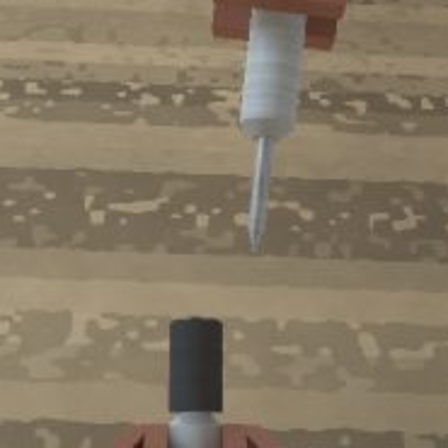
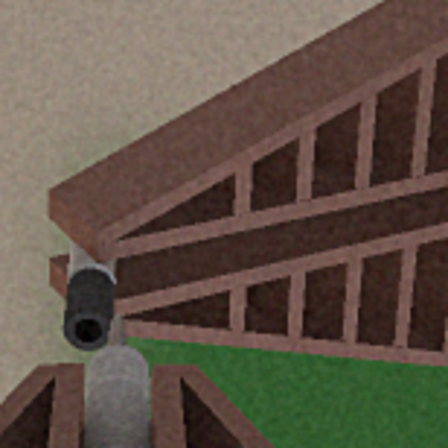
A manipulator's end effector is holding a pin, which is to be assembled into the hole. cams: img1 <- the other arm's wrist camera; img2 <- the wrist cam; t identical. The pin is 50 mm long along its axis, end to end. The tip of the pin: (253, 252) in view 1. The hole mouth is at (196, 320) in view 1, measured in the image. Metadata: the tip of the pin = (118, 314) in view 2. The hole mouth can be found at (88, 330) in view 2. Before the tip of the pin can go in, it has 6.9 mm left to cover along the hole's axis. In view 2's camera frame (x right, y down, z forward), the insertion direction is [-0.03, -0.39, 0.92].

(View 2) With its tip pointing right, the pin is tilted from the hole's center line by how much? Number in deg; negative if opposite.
0

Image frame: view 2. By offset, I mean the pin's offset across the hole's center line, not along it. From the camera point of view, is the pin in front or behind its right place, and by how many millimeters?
In front, 6 mm

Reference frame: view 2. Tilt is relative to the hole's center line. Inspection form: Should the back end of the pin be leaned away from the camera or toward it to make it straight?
The back end should be leaned 6° away from the camera.

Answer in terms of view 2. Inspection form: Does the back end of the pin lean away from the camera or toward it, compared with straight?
The back end leans 6° toward the camera.

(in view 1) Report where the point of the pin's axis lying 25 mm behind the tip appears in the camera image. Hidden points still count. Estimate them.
(277, 33)

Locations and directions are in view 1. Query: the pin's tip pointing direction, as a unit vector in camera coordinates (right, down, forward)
[-0.10, 0.98, -0.19]

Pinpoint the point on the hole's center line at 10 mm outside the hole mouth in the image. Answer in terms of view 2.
(85, 378)

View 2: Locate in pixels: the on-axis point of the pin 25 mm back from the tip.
(117, 425)

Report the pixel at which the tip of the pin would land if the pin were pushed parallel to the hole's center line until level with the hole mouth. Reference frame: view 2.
(119, 284)

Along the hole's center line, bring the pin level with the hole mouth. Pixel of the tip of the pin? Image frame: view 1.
(253, 316)
